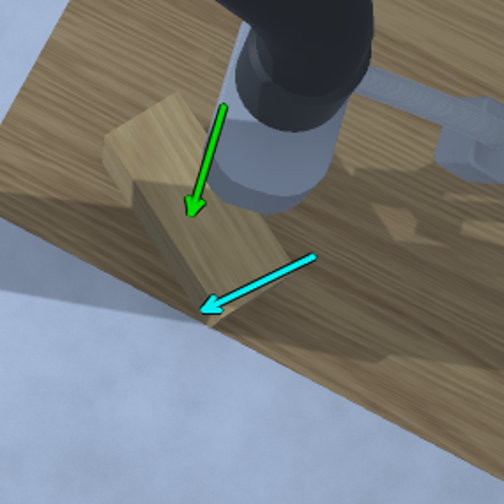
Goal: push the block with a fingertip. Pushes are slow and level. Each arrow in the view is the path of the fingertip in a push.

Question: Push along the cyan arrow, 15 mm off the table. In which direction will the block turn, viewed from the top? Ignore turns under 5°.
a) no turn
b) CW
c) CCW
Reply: b
